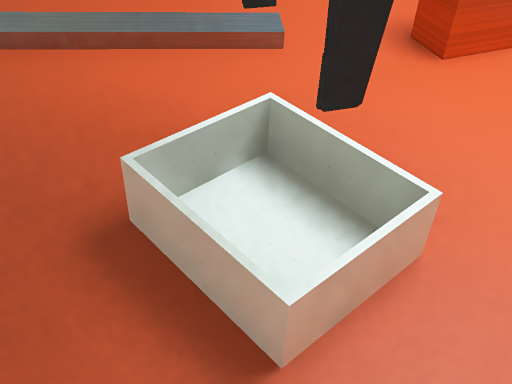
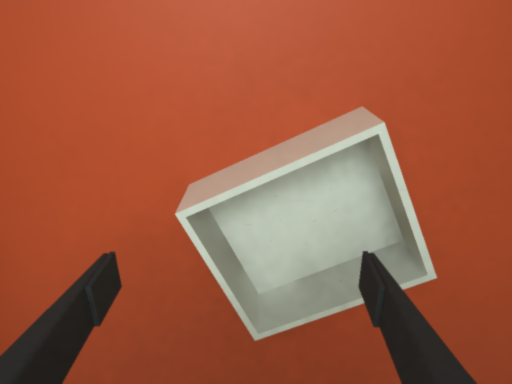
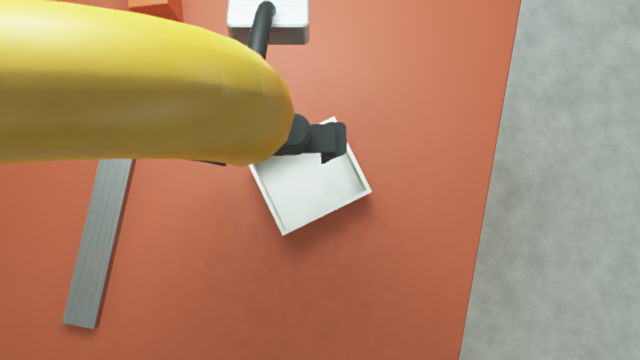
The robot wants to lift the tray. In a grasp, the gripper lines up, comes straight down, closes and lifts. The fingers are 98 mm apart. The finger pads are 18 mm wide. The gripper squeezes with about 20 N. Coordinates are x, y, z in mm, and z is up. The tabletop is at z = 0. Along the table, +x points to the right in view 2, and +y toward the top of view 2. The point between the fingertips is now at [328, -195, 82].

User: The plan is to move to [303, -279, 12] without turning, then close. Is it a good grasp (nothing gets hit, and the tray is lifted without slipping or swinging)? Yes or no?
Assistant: No

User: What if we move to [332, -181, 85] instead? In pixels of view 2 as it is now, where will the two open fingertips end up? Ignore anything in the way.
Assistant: [118, 243] and [376, 243]

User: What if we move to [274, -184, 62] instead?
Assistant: [10, 220] and [228, 220]

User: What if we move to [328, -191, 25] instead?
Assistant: [155, 201] and [335, 200]

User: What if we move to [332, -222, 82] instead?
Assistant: [136, 320] and [361, 321]
